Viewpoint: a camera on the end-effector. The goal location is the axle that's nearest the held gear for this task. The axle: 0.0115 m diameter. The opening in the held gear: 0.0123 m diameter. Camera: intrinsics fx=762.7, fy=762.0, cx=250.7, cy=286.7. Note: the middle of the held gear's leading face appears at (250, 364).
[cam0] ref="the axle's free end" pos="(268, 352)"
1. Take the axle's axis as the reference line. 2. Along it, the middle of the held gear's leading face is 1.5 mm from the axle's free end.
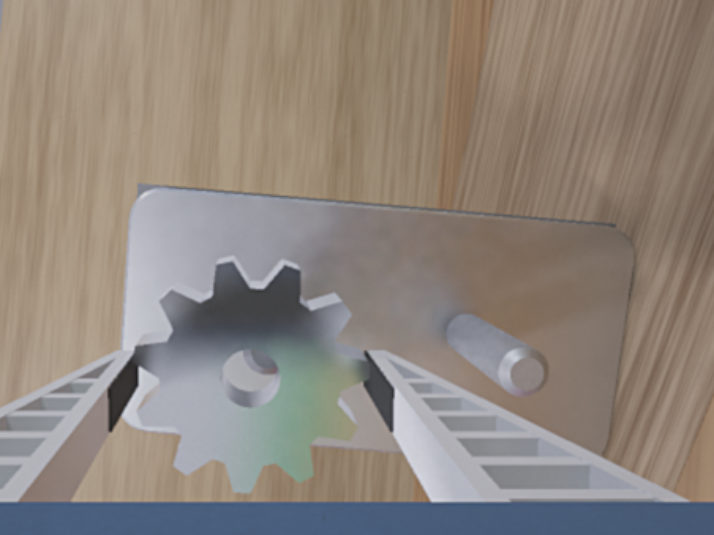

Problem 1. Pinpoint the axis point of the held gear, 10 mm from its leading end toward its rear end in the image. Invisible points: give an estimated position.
(250, 374)

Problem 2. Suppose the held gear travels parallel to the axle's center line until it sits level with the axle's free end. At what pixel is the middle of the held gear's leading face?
(250, 362)

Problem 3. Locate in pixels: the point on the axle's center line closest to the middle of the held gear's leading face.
(268, 353)

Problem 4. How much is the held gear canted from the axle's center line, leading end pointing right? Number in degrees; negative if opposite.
-0.4

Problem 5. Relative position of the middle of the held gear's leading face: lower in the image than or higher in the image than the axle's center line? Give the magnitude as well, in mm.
2.5 mm lower
